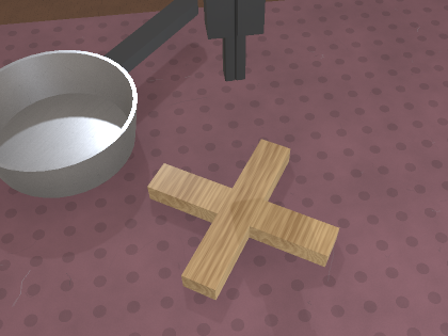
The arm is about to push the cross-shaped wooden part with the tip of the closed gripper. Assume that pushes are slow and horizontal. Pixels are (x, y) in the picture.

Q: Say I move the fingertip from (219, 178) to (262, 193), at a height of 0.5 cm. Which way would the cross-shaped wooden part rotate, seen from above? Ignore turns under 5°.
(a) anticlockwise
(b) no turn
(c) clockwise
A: c
